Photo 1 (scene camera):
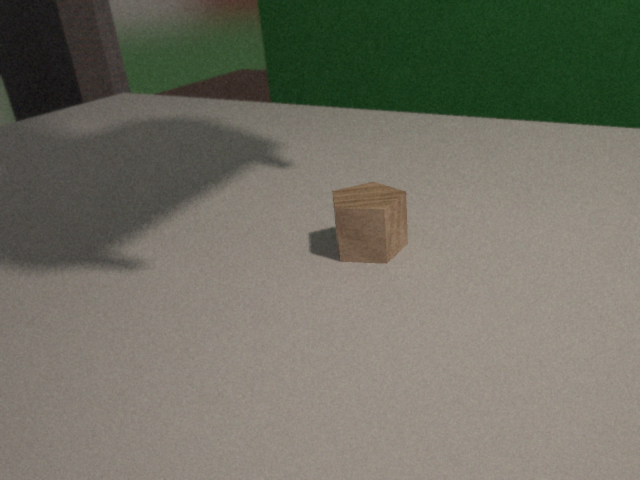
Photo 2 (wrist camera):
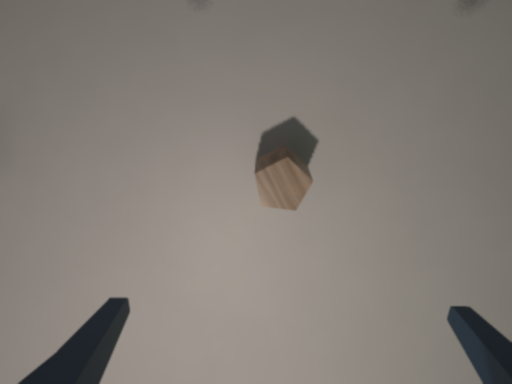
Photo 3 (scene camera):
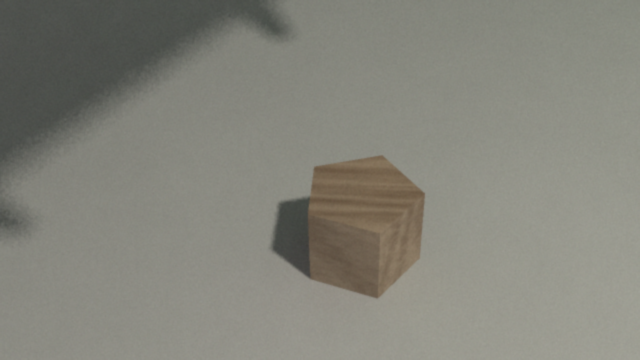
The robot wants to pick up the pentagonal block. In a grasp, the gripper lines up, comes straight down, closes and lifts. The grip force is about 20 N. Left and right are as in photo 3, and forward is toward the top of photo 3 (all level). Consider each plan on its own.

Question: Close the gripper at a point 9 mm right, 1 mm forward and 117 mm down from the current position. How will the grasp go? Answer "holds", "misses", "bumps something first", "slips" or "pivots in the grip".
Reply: holds

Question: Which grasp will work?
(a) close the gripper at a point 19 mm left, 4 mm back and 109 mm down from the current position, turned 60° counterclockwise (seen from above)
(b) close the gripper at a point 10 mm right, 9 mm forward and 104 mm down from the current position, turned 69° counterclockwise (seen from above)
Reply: (b)

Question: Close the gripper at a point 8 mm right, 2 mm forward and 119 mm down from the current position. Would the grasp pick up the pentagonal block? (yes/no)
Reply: yes

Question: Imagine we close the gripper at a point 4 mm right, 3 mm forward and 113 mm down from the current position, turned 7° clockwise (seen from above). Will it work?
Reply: Yes

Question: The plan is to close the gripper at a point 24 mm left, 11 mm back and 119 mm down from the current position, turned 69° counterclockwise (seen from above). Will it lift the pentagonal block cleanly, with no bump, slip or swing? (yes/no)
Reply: no

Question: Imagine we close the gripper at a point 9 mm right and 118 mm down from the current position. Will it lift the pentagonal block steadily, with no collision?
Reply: Yes

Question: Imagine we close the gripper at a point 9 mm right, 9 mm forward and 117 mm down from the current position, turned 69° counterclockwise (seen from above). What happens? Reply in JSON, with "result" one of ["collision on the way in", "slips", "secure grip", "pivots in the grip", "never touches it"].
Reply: {"result": "secure grip"}
